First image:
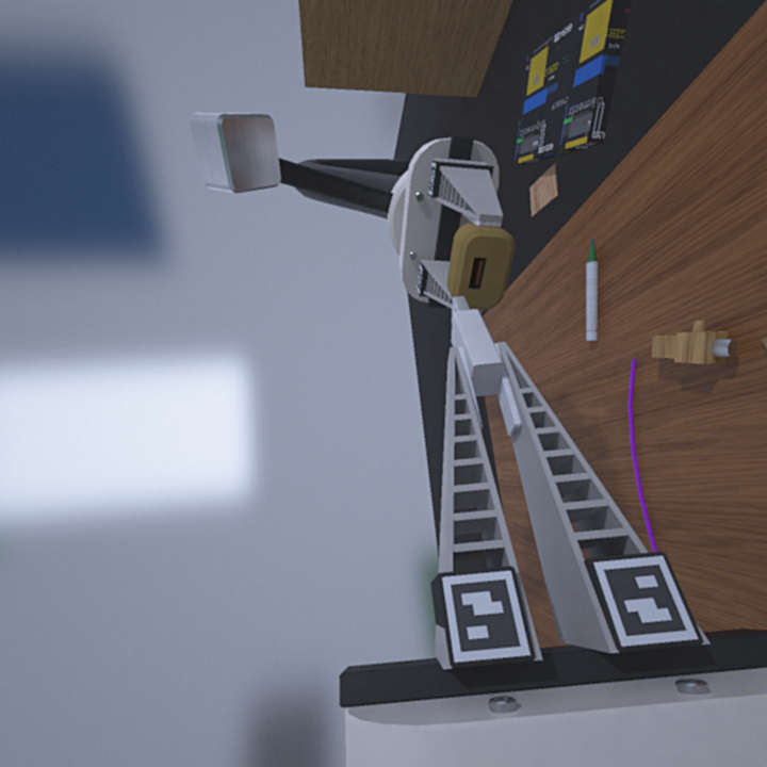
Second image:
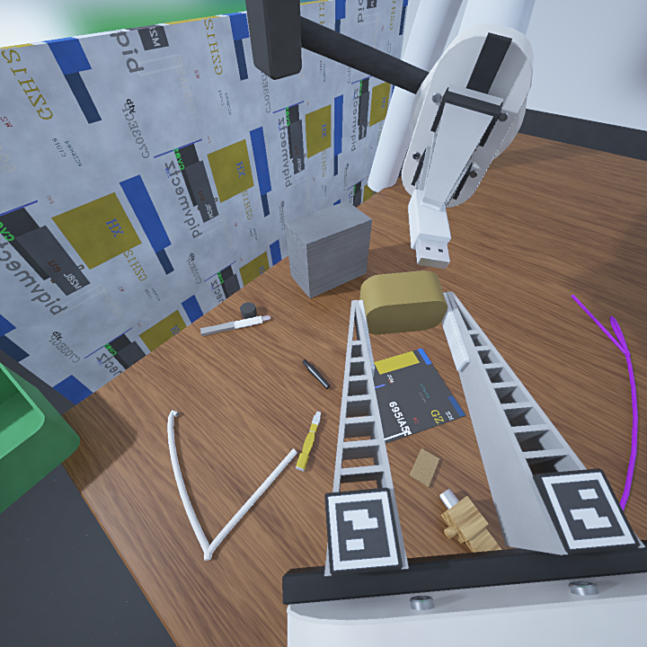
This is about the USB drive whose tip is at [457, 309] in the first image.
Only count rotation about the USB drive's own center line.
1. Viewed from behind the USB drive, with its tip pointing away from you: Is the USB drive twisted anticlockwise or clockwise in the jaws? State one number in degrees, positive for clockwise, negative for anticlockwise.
0.0
